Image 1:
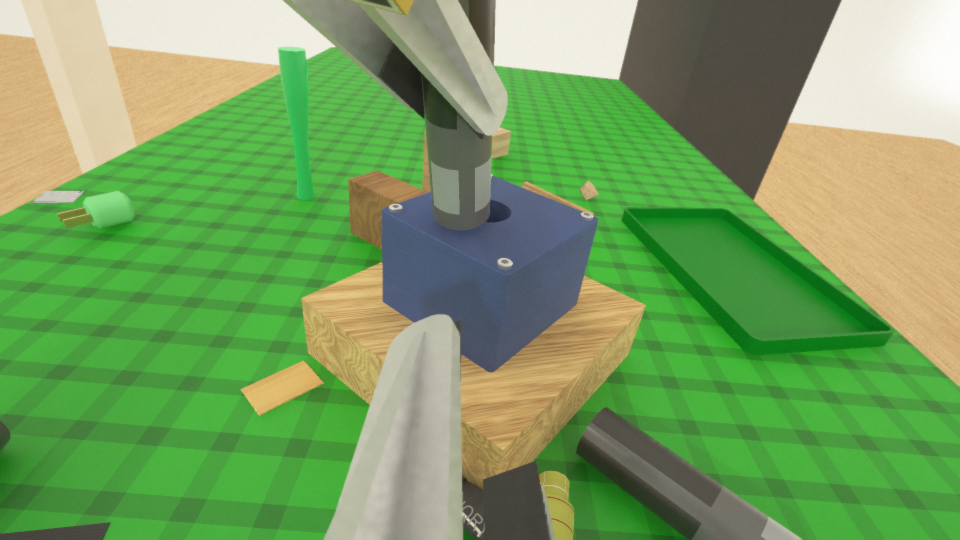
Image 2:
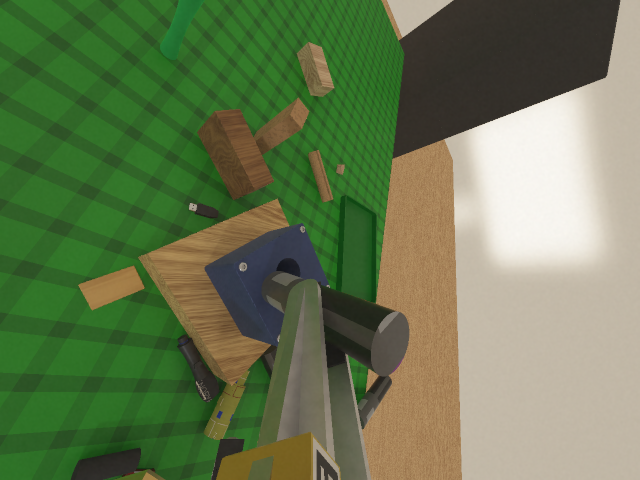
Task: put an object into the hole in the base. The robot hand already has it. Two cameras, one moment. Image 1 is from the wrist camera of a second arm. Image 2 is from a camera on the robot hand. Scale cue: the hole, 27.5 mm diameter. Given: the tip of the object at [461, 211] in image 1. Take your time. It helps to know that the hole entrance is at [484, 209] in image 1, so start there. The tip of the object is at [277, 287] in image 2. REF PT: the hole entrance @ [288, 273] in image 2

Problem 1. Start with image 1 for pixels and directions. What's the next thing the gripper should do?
Tilt the object's rear end 5° to the right and 14° away from the viewer, pivoting on its tip. Move the object 11.3 mm to the right and 16.5 mm away from the viewer. Then guide it straight in.
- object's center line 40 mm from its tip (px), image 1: [459, 135]
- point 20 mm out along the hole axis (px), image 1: [489, 172]
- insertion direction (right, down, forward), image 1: [-0.10, 0.84, 0.53]
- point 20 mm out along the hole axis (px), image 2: [304, 272]
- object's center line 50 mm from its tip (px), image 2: [313, 305]
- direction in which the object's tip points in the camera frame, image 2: [-0.61, -0.05, 0.79]
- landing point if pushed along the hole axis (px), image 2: [273, 287]
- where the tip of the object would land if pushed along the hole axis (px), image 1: [460, 222]
